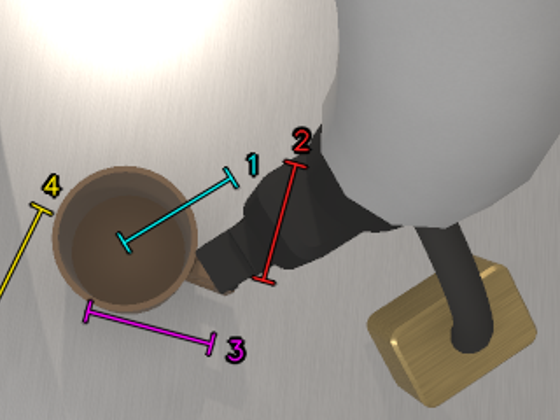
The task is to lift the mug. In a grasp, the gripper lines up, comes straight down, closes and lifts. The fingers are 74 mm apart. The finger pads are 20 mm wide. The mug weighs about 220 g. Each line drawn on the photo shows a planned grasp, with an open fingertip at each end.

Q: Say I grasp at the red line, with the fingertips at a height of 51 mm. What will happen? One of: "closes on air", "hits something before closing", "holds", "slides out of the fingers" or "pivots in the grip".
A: closes on air
